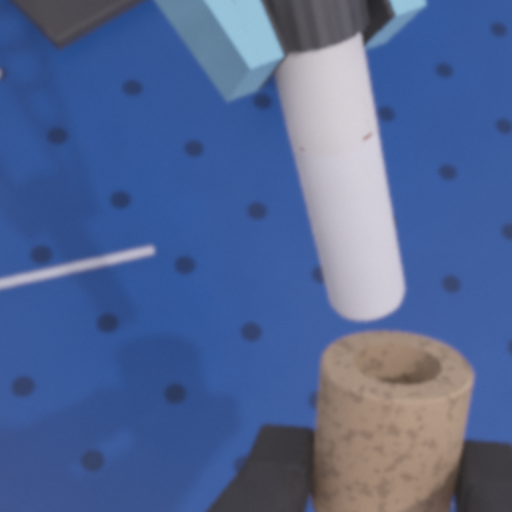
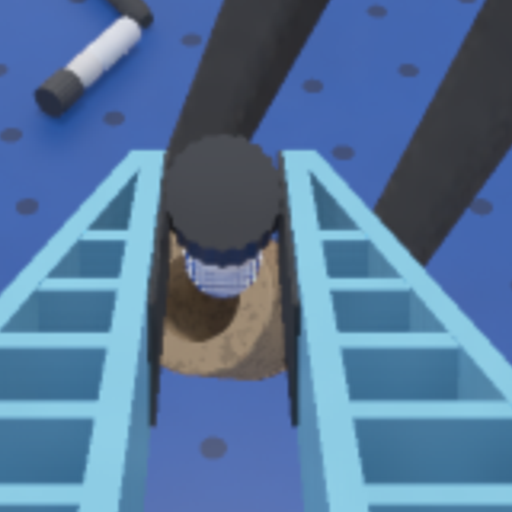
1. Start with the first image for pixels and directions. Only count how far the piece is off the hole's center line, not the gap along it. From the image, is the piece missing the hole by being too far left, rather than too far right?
Yes
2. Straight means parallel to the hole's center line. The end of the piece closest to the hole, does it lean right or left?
It leans right.
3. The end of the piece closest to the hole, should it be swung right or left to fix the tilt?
It should be swung left.
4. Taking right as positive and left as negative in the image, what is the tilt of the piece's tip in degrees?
14°
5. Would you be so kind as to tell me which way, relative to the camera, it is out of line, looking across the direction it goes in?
Toward the camera
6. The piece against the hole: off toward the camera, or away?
toward the camera
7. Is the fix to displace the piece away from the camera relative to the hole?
Yes
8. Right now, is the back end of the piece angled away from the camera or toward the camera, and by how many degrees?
Toward the camera, 13 degrees
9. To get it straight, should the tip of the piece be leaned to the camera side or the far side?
Lean it 13° to the camera side.
